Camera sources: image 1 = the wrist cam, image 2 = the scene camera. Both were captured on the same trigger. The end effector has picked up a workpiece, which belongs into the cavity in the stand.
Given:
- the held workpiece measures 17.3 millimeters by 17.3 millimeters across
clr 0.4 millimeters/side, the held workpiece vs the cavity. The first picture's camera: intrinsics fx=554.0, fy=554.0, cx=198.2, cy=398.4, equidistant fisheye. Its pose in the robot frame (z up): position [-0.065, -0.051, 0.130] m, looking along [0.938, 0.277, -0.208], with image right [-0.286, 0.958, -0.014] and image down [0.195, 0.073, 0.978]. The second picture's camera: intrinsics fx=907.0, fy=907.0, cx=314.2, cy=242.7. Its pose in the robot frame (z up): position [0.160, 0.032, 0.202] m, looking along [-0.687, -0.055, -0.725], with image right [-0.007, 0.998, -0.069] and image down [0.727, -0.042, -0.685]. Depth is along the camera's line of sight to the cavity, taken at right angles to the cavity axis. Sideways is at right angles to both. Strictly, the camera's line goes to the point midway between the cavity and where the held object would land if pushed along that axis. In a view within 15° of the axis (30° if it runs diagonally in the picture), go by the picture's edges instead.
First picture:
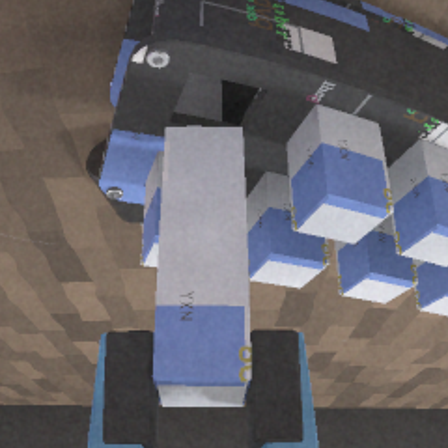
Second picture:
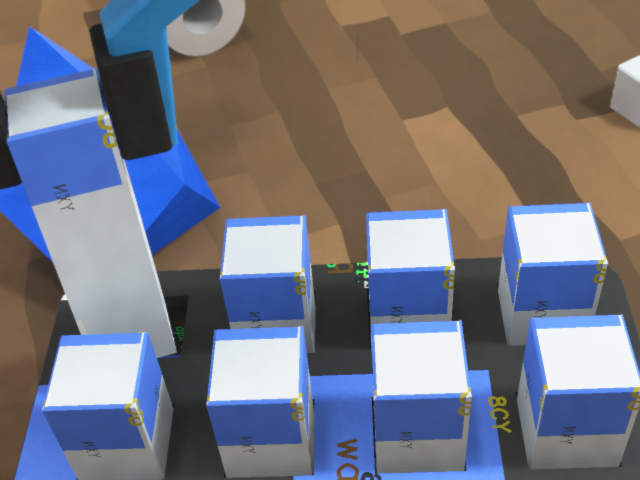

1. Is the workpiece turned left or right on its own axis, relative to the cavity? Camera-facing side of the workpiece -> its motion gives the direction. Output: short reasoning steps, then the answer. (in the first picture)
Across its tip, its midline runs from (170, 149) to (238, 150)
Matched to the cavity, that would run from (171, 143) to (236, 156)
So it's rolled about 17° left
=> Left

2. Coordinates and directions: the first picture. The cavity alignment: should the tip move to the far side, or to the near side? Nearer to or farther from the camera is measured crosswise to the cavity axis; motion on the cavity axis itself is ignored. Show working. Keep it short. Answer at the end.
The first picture: tip at (204, 149), cavity at (216, 106)
The second picture: tip at (132, 337), cavity at (146, 326)
Let g be the gap along the axis, d the offset away from the first picture's camera, and s the offset to the right in the first picture
s ≈ -2.9 mm
In the first picture it looks 10.7 mm out along the axis: 0.74 g + 0.67 d + 0.01 s = 10.7
In the second picture it looks -1.1 mm out along the axis: 0.65 g - 0.76 d - 0.05 s = -1.1
Solving: g = 7.3 mm, d = 7.9 mm
=> Near side

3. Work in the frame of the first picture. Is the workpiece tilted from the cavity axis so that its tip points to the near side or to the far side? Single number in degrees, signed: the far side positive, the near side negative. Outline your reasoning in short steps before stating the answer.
If it were straight, the workpiece would be seen about 52° from end-on
It's seen about 47° from end-on
Its back end leans 52 - 47 = 5° to the near side, so its tip points to the far side
=> 5
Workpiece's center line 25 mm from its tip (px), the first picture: (203, 234)
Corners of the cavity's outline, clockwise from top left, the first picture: (190, 72), (267, 90), (240, 136), (169, 122)
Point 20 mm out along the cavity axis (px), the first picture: (217, 173)
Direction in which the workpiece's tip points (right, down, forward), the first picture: [0.01, -0.96, 0.29]
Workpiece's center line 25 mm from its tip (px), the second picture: (104, 253)
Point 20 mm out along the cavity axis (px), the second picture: (127, 269)
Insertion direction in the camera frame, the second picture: [0.07, 0.69, 0.72]
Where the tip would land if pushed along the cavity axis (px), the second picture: (139, 356)
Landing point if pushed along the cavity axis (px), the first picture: (204, 127)
